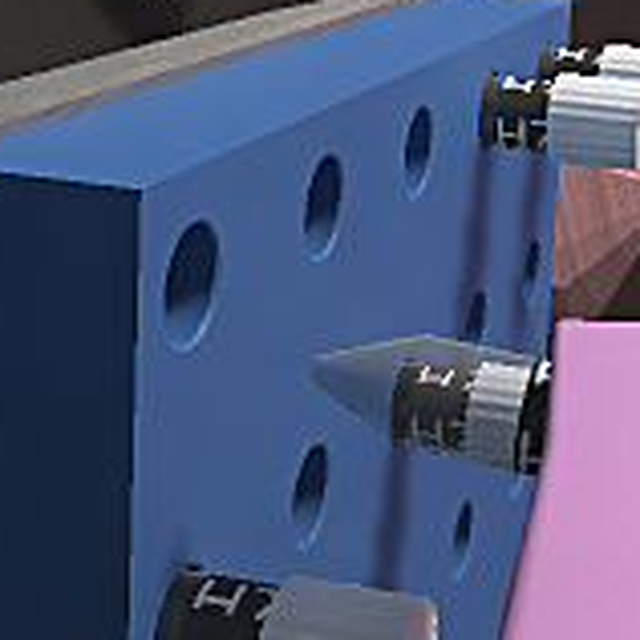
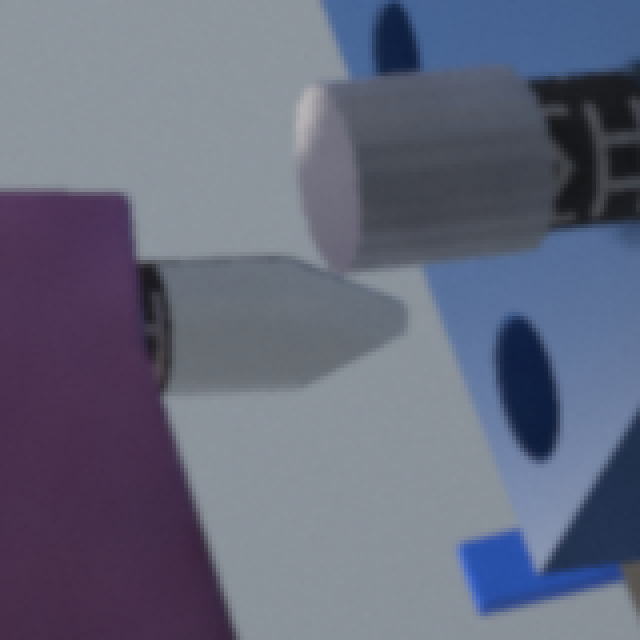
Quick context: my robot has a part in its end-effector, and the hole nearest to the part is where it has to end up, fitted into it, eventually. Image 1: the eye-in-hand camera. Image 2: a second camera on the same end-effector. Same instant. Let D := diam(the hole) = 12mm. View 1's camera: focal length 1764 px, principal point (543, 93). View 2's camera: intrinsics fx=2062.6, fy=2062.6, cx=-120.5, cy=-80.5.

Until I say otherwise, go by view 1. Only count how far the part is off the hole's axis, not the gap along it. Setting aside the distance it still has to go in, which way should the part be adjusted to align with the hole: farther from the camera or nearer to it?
Nearer

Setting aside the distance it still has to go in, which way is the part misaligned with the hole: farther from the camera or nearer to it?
Farther

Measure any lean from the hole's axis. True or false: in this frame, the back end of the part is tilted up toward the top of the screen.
False

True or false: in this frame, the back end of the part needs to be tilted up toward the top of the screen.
True

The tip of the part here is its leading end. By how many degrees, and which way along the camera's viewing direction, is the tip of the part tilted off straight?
3.5° toward the camera

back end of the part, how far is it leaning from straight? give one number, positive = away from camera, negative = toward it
+3.5°

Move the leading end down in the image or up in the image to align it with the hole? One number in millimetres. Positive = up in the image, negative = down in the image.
6.4

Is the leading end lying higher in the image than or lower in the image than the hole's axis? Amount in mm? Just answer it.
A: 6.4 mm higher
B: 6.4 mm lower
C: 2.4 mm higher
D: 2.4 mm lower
B

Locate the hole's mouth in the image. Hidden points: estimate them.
(192, 285)

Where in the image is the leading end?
(316, 369)

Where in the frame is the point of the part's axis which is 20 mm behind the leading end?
(512, 411)

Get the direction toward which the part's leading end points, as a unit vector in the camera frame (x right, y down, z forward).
[-0.97, -0.18, 0.18]

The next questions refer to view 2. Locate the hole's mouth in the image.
(526, 386)

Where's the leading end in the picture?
(401, 317)

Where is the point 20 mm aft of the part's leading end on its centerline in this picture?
(171, 327)

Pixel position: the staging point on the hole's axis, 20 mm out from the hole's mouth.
(302, 415)

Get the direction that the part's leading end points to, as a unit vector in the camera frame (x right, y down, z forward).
[0.99, -0.01, 0.15]

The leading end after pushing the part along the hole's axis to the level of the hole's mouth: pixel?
(535, 301)

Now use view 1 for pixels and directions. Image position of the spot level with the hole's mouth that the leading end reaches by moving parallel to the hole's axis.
(205, 353)

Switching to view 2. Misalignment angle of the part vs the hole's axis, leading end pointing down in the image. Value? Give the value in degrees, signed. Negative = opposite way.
4.0

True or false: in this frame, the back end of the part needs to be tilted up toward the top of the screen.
False

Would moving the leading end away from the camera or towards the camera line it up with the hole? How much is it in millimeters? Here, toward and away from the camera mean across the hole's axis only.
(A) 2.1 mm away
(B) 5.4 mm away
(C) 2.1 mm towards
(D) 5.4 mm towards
B

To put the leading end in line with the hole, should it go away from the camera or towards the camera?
away
